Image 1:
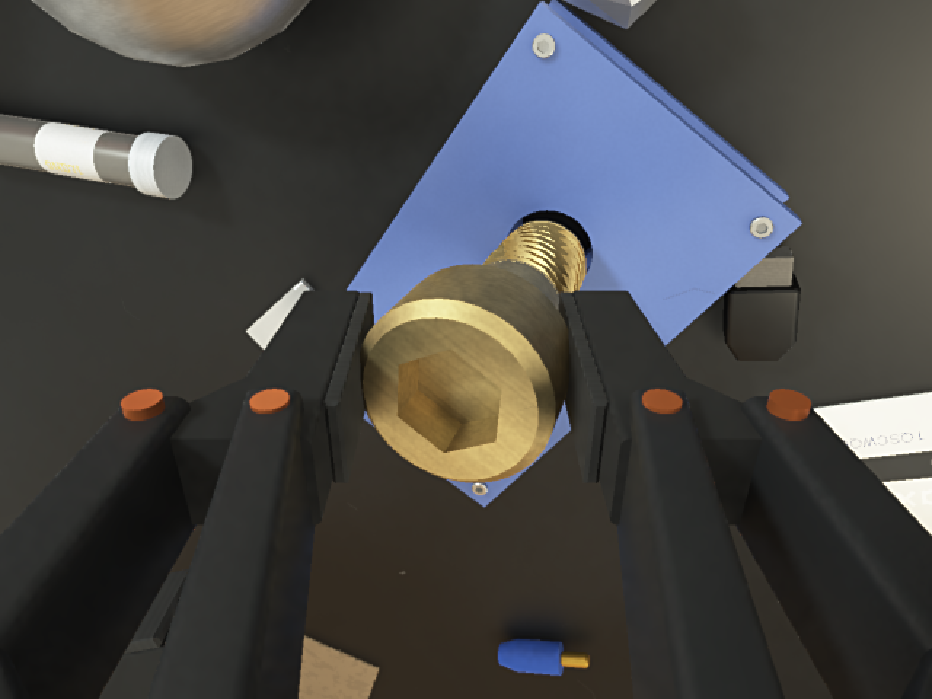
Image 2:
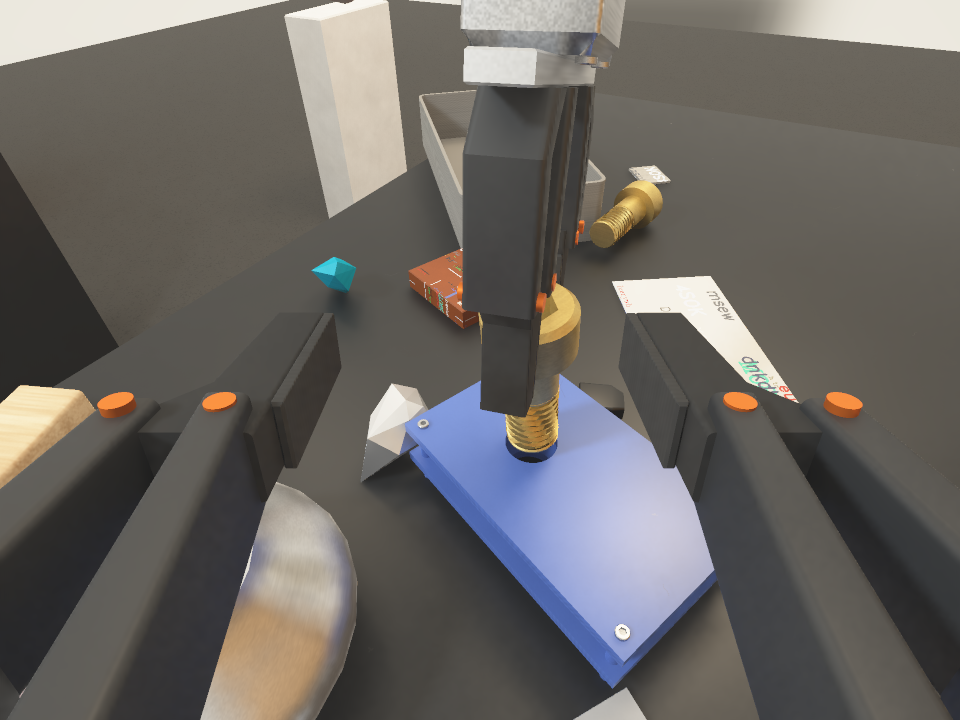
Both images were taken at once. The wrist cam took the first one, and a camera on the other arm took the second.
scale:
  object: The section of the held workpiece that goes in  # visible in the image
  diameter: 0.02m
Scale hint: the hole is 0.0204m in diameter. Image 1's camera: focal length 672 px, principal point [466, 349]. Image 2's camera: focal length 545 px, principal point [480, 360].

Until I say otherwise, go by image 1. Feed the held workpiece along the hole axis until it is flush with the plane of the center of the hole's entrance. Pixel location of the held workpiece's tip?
[547, 252]
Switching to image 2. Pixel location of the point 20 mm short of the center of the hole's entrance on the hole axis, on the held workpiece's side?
[533, 406]
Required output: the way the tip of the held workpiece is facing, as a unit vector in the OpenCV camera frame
[0.08, 0.70, 0.71]
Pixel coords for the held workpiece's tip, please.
[532, 433]
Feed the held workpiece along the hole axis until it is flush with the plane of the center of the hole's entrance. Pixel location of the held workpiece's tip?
[531, 442]
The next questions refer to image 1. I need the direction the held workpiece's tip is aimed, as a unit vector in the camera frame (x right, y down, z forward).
[0.32, -0.43, 0.84]
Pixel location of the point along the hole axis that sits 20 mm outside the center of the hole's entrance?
[533, 288]
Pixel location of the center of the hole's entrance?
[548, 252]
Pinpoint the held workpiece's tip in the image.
[543, 261]
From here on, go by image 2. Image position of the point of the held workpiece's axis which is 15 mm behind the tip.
[531, 407]
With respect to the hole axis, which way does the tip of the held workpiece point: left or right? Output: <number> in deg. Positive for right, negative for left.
3
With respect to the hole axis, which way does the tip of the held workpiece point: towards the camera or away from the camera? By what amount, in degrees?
away, 3°
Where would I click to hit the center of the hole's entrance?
[531, 441]
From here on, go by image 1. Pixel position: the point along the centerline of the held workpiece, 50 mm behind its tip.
[475, 362]
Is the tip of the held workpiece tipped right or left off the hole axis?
right
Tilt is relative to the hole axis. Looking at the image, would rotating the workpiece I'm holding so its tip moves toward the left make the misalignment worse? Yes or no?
No
